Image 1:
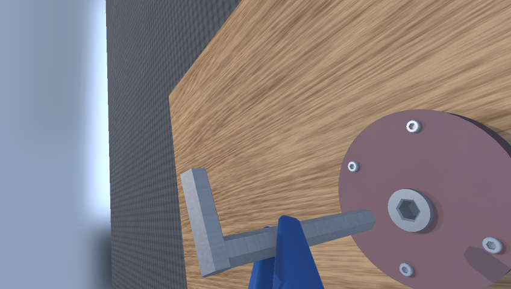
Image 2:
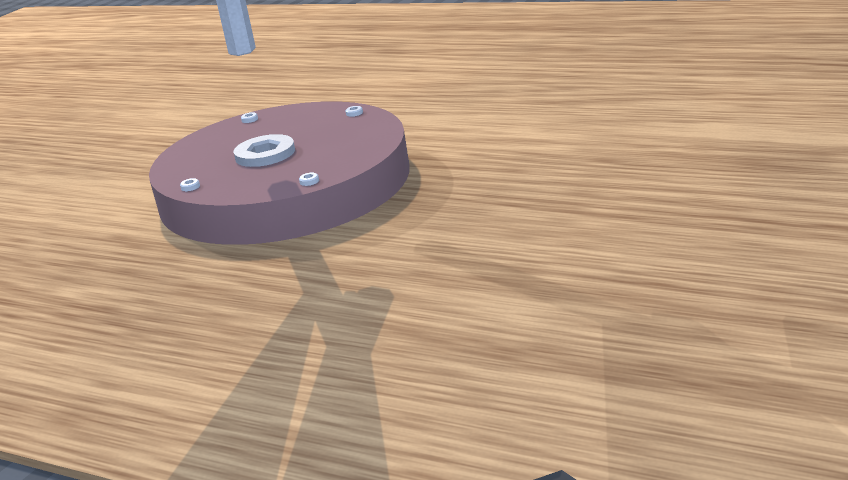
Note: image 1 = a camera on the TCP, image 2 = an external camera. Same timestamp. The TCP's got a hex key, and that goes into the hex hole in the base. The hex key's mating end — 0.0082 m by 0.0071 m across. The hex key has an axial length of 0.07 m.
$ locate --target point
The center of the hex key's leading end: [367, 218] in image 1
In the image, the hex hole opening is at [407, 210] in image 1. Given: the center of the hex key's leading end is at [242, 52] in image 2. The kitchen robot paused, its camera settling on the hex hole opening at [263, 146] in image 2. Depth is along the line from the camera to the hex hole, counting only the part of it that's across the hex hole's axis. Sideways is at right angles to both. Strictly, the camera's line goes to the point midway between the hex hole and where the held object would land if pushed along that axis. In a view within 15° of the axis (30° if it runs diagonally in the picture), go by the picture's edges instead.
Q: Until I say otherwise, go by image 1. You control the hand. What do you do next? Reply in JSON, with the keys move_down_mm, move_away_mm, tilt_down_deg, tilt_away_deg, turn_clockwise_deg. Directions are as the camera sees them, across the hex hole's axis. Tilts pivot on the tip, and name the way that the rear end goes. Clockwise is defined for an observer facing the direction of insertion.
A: {"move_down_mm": 0.3, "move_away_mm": -0.2, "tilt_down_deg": 0, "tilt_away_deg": 0, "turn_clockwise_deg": 0}
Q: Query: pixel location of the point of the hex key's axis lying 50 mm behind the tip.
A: [262, 243]
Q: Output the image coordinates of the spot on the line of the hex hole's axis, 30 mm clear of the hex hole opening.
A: [367, 219]
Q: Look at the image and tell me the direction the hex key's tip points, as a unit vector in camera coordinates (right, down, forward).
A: [0.81, 0.01, 0.58]
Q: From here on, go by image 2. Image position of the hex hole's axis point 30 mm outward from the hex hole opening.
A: [242, 51]
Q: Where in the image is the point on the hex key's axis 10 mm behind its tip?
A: [235, 18]
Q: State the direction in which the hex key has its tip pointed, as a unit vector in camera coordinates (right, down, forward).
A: [0.14, 0.88, 0.46]
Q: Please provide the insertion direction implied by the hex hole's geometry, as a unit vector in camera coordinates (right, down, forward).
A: [0.14, 0.88, 0.46]
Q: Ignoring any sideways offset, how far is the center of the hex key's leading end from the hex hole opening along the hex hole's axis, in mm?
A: 30 mm
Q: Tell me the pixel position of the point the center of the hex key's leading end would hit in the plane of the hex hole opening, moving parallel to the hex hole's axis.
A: [263, 145]
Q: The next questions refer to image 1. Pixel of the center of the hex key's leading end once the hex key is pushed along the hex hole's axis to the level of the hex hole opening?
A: [407, 209]
